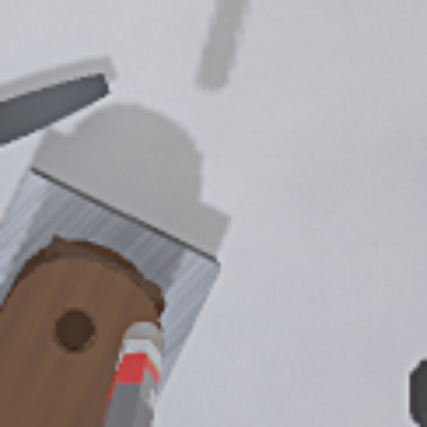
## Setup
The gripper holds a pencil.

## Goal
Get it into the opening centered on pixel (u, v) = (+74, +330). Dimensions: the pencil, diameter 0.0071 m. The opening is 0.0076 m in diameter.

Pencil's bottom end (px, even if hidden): x=144, y=341
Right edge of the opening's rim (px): x=94, y=330
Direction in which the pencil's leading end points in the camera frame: [0.10, 0.03, 0.99]
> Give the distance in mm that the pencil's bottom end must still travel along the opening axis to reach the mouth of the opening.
Hard to tell from nearly end-on: probably 16 to 40 mm. A side view would settle it.
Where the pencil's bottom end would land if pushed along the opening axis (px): x=138, y=315
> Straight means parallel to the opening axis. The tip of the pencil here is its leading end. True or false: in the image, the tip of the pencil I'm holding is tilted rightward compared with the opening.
True
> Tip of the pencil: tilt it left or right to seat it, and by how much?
Left by 5.6°
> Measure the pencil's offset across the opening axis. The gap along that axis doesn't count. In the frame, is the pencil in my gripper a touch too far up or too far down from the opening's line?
up
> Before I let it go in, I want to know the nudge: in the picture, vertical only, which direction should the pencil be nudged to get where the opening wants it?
Down
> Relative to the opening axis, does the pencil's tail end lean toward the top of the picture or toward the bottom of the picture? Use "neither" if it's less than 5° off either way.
neither
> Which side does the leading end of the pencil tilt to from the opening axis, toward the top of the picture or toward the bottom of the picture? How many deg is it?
Up, 0.1°
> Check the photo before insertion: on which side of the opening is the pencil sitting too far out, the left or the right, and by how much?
The right, 12.4 mm
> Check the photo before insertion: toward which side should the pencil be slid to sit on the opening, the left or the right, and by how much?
The left, 12.4 mm
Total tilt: 5.6°
